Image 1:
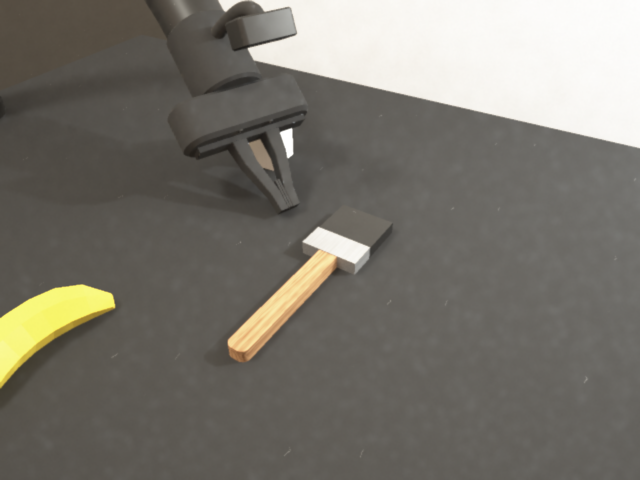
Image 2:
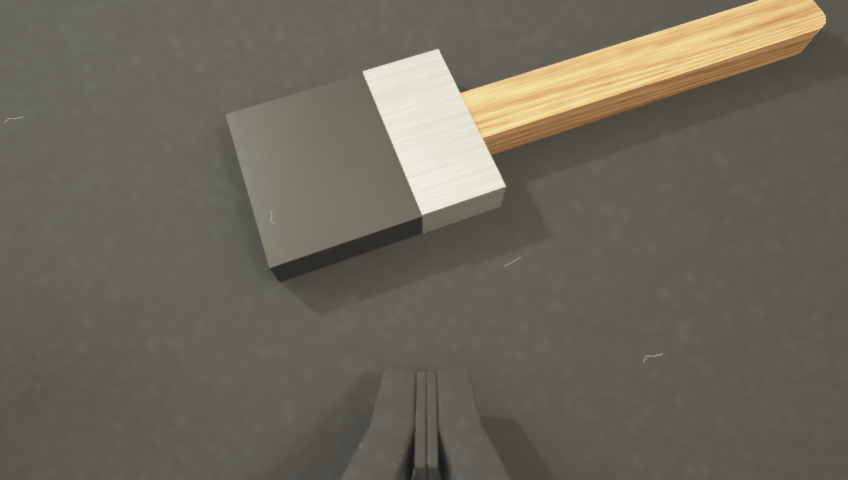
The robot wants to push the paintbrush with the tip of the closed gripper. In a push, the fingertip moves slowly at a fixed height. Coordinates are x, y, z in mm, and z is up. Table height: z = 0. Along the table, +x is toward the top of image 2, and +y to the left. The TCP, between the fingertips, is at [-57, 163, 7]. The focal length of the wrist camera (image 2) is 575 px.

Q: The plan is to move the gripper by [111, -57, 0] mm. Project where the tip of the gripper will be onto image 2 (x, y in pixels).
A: [594, 54]

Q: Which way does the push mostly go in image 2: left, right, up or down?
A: up

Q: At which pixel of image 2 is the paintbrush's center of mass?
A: [479, 123]

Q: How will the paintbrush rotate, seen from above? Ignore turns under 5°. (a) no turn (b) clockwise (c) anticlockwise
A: c
